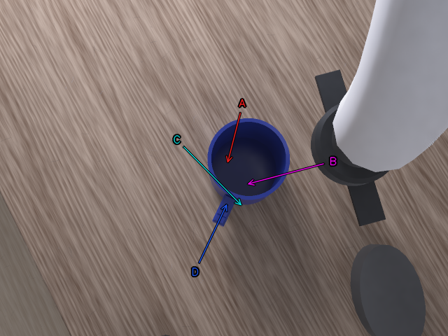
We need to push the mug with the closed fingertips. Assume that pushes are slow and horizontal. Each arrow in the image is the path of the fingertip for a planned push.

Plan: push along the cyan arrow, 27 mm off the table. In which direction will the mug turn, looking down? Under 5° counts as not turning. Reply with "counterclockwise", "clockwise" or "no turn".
counterclockwise
